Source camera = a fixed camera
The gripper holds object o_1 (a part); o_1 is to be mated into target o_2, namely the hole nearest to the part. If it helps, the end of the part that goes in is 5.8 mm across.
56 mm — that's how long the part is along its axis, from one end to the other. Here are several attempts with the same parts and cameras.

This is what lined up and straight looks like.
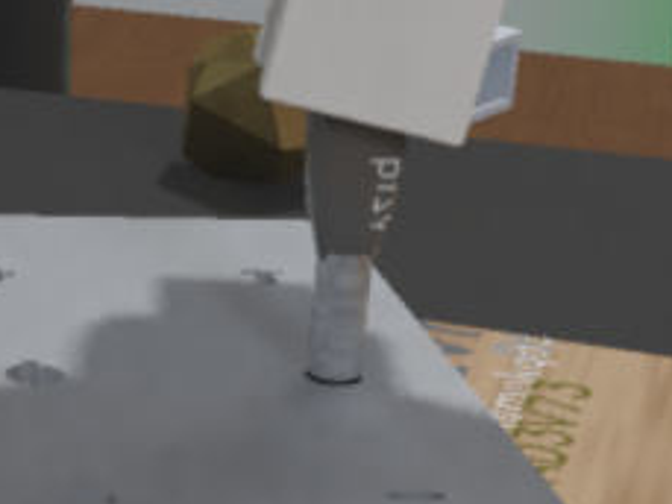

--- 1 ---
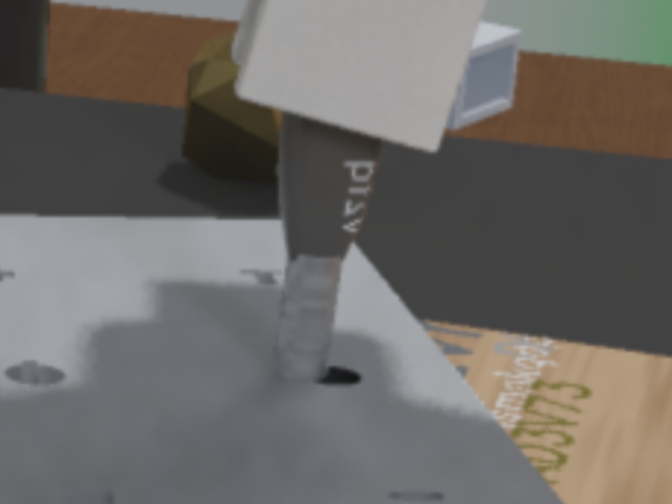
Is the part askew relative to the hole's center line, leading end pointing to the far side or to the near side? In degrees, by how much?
far side, 1 deg
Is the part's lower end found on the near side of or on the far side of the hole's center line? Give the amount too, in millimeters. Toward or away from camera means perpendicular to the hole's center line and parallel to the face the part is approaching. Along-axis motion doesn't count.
near side, 0.4 mm
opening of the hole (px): [333, 375]

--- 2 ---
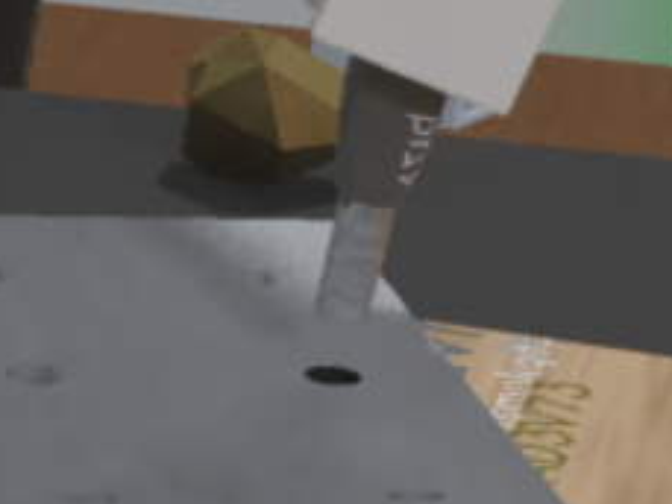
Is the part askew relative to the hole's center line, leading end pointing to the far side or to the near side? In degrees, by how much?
far side, 5 deg
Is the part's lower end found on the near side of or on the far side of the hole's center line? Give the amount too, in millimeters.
near side, 1.4 mm
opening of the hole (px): [333, 375]

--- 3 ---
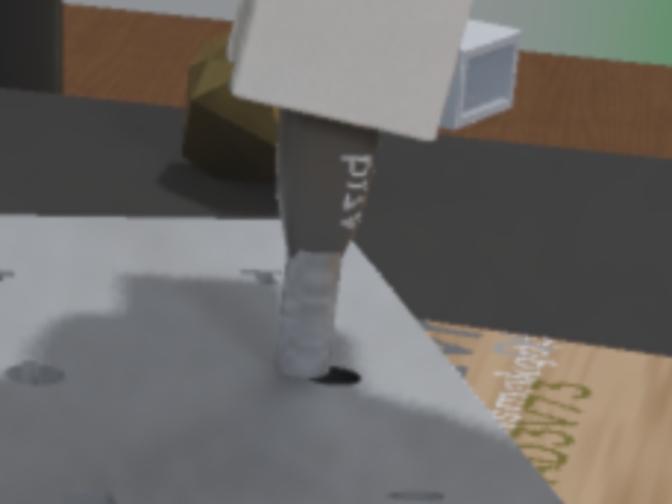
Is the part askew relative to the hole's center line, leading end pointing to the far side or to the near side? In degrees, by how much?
0 deg
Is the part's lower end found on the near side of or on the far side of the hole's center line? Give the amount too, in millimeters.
near side, 0.4 mm
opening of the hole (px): [333, 375]

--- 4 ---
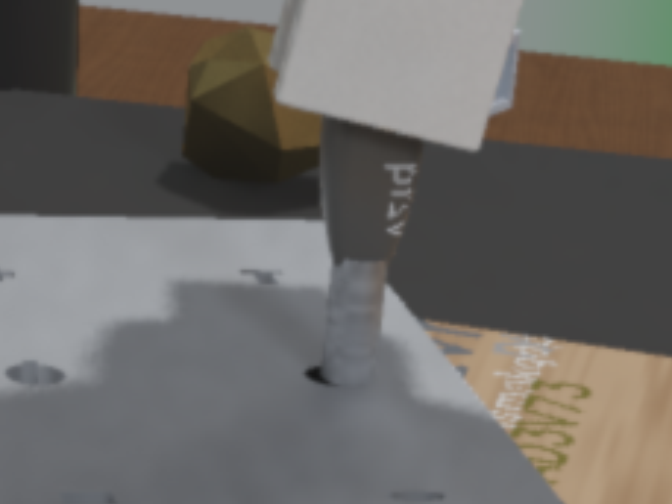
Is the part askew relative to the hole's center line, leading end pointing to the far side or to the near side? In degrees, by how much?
0 deg
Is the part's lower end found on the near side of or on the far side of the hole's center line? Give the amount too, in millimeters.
near side, 0.9 mm
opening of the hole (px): [333, 375]

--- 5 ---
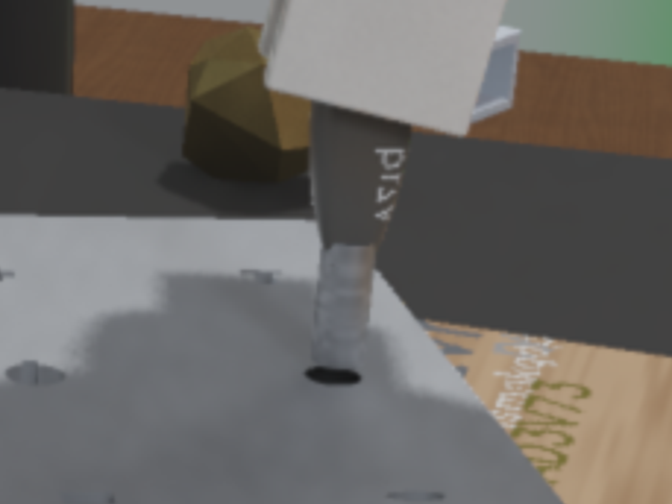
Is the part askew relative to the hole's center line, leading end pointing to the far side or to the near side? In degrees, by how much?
0 deg
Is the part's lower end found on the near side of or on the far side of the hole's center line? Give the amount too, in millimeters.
far side, 1.9 mm
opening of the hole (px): [333, 375]

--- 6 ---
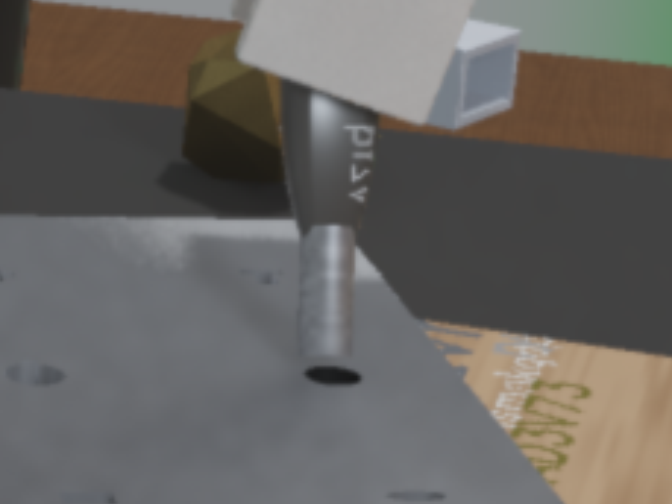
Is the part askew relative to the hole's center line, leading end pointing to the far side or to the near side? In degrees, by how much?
near side, 19 deg
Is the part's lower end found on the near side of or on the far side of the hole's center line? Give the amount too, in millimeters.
far side, 1.1 mm
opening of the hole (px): [333, 375]

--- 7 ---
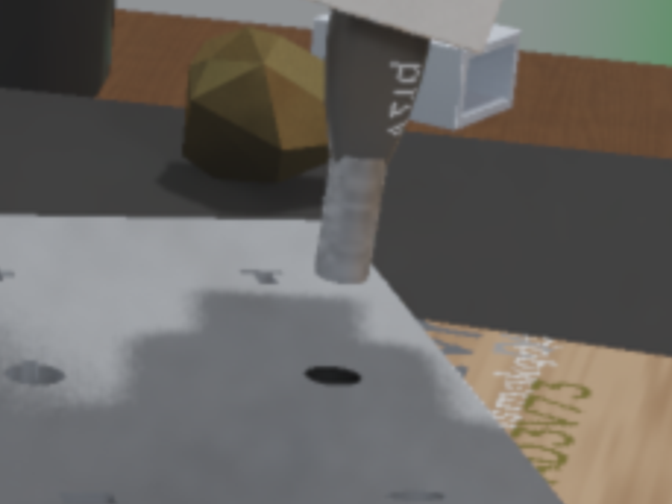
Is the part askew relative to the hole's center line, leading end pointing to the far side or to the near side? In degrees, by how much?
far side, 1 deg
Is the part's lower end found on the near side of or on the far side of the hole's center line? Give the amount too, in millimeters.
far side, 1.6 mm
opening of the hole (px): [333, 375]
